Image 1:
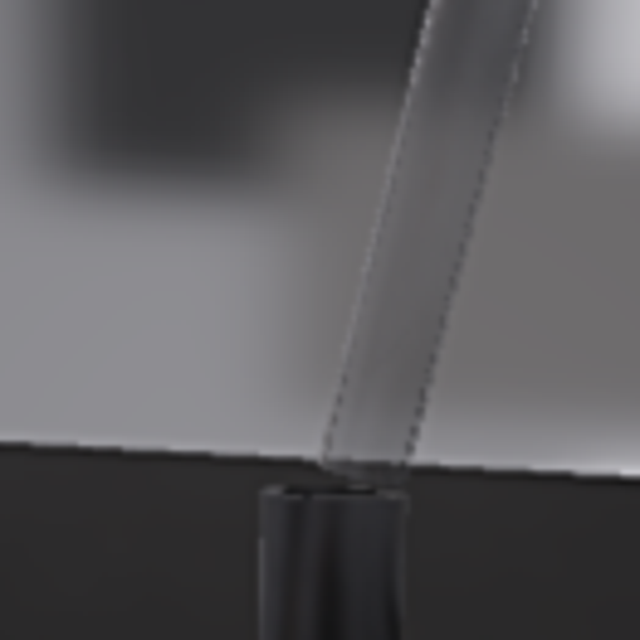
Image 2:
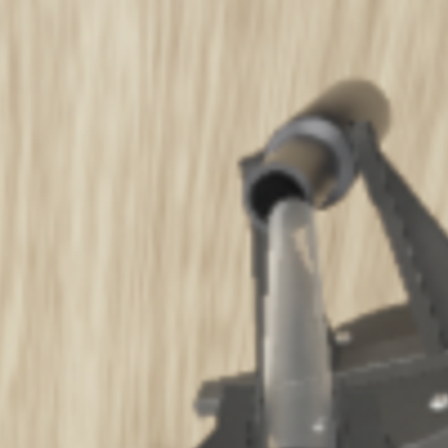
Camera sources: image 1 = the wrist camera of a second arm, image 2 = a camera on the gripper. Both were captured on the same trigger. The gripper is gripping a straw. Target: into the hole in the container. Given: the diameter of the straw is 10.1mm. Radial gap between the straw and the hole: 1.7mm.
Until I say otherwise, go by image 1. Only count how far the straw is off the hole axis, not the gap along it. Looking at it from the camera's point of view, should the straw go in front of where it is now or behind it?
behind

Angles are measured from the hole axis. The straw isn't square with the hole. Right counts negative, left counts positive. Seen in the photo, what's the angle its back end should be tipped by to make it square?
12°

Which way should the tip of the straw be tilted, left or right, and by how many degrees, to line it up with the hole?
Right, 12 degrees
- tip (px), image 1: [361, 473]
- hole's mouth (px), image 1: [334, 492]
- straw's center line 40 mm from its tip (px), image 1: [457, 99]
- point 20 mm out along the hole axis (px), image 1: [339, 318]
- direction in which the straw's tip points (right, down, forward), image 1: [-0.24, 0.93, 0.27]
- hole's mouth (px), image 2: [277, 199]
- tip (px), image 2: [293, 220]
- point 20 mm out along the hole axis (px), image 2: [254, 224]
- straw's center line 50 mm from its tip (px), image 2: [295, 308]
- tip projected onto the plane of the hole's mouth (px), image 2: [296, 217]
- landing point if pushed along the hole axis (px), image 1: [360, 497]
